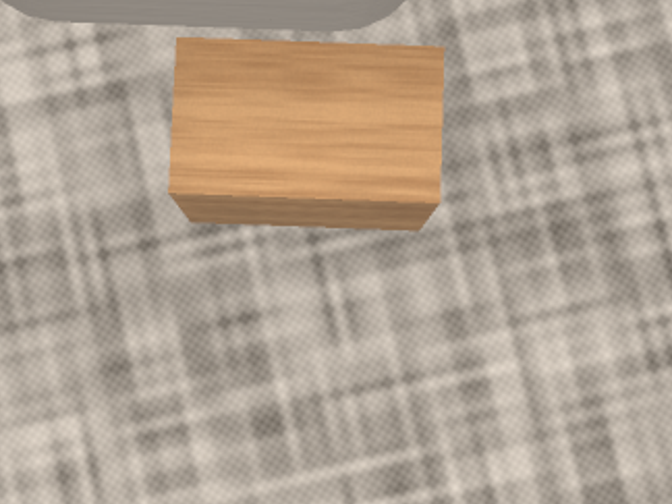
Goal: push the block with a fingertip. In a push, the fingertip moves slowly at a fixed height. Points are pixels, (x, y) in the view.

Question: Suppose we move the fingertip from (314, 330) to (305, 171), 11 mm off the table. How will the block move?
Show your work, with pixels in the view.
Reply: In the view, it goes mostly up.
The center of mass is at (307, 141). Projected to the push's height, it's at (307, 151).
The push's line passes through the center of mass.
Pushing up, through the center of mass, slides it with almost no turn.
Answer: It slides along with almost no turn.
